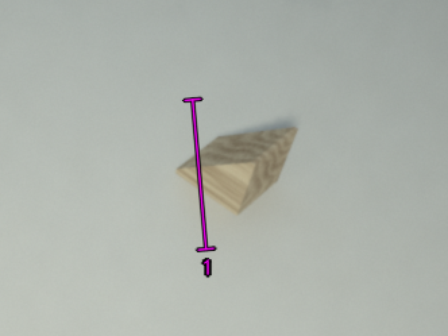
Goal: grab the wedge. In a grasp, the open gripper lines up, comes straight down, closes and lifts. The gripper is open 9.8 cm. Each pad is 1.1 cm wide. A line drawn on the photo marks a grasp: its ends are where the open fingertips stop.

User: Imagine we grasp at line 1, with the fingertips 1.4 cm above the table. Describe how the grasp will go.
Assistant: It slips out of the fingers as they lift.
